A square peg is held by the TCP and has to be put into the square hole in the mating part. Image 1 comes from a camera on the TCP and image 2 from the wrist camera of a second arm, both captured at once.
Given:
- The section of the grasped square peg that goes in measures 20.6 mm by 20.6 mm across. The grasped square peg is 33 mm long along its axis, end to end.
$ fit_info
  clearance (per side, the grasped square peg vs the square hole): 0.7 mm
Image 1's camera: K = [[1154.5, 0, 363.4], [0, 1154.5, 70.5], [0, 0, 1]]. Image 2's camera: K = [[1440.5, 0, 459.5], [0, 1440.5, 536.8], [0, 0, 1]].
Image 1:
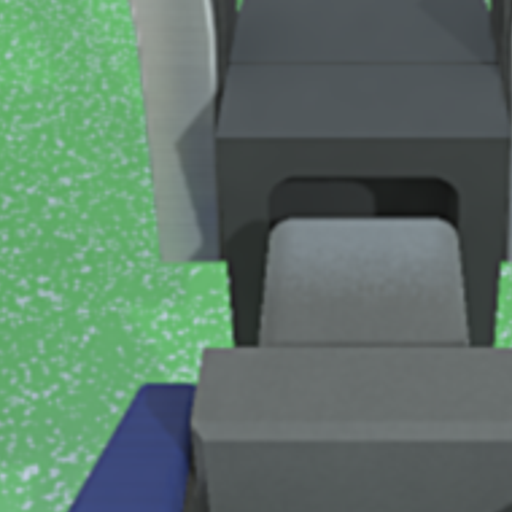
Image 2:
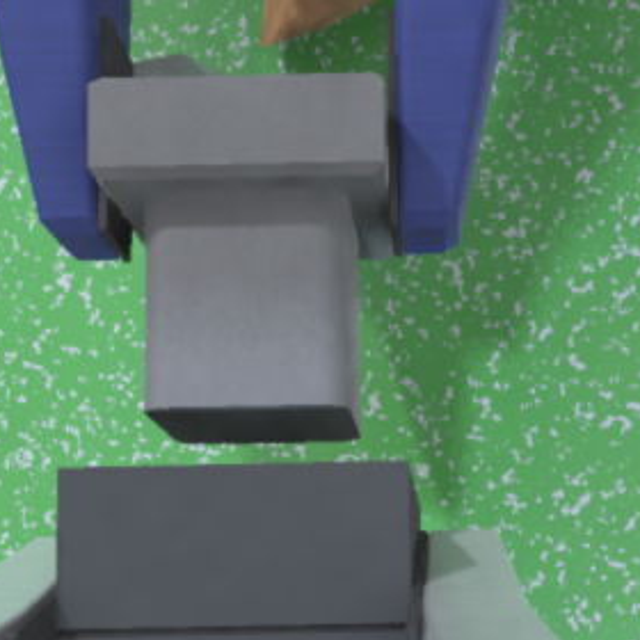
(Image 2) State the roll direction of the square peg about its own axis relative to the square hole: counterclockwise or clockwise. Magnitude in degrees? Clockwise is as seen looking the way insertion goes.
0°
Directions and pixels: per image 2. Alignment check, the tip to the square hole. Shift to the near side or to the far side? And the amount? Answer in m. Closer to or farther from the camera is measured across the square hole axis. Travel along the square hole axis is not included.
0.0000 m
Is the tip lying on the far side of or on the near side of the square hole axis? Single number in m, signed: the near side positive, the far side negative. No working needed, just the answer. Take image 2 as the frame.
0.0000
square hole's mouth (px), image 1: (363, 250)
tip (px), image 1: (363, 290)
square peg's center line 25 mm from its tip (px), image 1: (363, 472)
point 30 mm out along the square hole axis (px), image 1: (363, 457)
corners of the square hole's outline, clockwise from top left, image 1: (266, 176), (461, 176), (453, 319), (274, 319)
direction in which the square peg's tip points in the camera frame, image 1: [0.00, -0.53, 0.85]
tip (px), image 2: (258, 426)
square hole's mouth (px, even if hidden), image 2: (258, 489)
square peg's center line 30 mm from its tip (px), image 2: (257, 151)
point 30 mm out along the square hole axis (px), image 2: (257, 212)
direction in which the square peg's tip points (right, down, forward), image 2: [0.02, 0.99, -0.11]
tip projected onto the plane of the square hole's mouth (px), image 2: (258, 489)
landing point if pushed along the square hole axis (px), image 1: (363, 250)
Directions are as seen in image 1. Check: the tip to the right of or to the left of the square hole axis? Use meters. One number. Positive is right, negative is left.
0.0000
